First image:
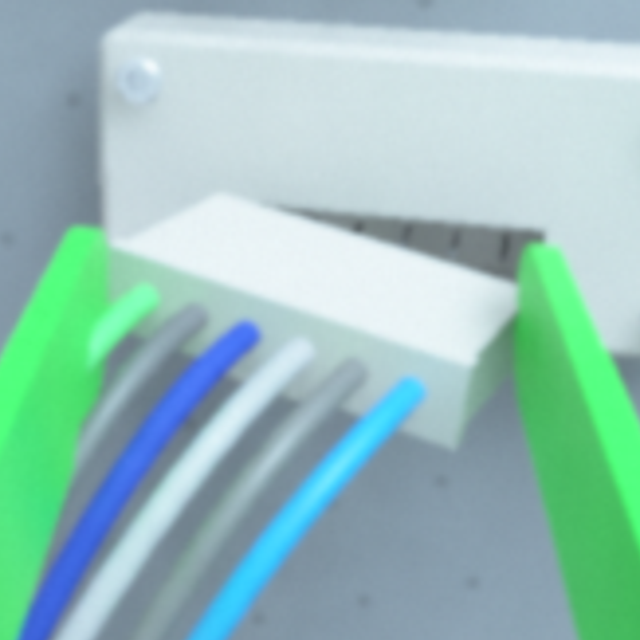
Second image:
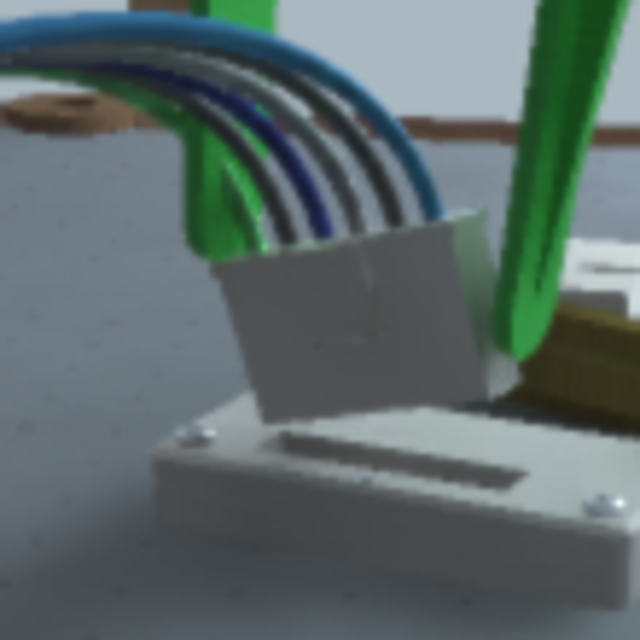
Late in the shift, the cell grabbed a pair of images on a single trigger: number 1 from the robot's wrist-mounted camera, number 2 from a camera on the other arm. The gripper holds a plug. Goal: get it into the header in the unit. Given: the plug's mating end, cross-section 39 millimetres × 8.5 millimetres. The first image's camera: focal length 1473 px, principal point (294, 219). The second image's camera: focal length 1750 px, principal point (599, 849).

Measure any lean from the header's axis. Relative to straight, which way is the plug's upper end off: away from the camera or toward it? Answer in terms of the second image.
Its upper end is off away from the camera.

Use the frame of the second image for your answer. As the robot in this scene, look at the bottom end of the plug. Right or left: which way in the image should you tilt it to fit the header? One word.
left

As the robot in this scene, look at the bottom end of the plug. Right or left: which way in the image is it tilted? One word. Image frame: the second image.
right

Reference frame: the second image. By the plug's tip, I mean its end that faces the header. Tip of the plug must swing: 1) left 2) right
1
